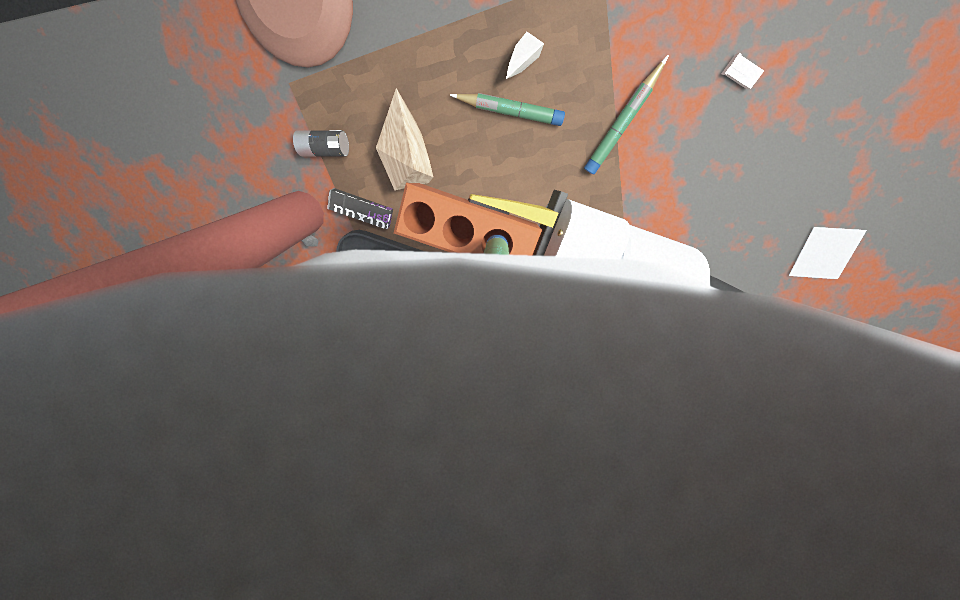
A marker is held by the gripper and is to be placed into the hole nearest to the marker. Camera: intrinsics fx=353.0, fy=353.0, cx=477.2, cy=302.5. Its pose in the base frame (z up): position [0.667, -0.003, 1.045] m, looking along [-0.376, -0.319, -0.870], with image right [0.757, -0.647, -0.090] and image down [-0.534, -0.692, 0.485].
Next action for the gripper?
It's lined up and straight, so guide it straight in.
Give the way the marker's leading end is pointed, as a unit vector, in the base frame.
[-0.14, -0.12, -0.98]
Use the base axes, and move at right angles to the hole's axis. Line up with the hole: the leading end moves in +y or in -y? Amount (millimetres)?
-y, 0.5 mm
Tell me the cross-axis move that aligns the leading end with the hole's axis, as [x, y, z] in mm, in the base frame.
[-0.3, -0.5, 0.1]
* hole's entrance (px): (497, 244)
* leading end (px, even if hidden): (496, 245)
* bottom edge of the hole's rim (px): (496, 260)
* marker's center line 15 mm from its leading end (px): (496, 250)
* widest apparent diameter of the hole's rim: 32 px
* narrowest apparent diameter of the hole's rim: 31 px
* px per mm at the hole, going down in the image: 1.6
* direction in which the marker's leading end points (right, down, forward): [0.06, -0.32, 0.94]
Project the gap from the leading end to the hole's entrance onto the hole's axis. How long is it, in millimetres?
Hard to tell from nearly end-on: probably 2 to 26 mm. A side view would settle it.
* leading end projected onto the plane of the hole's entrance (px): (497, 243)
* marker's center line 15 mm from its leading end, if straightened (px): (496, 249)
